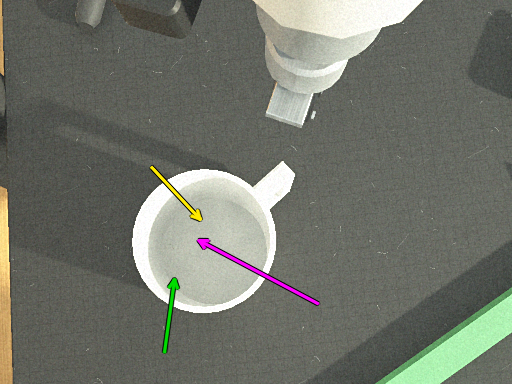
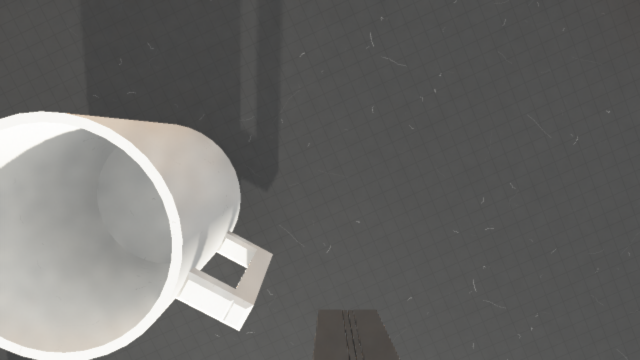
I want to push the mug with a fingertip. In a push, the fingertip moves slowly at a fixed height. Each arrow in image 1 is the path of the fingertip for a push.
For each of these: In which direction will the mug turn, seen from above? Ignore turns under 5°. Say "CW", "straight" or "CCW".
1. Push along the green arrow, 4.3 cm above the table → CW
